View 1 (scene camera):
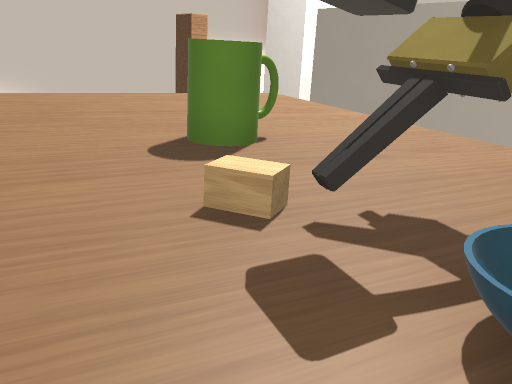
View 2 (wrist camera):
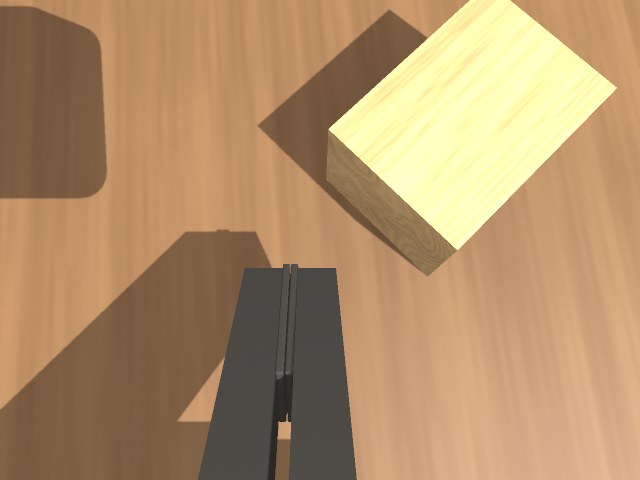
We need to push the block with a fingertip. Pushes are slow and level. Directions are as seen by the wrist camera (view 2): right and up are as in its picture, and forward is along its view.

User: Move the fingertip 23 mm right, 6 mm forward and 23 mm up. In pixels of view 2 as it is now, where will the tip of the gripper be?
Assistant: (409, 171)

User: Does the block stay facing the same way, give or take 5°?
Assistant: Yes.

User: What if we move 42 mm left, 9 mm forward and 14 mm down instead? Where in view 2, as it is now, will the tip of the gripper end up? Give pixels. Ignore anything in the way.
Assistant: (90, 354)

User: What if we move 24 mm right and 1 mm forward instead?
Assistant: (419, 287)

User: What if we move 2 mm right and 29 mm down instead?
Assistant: (302, 439)

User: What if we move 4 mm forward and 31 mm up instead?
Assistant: (292, 125)

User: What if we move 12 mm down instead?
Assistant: (290, 349)
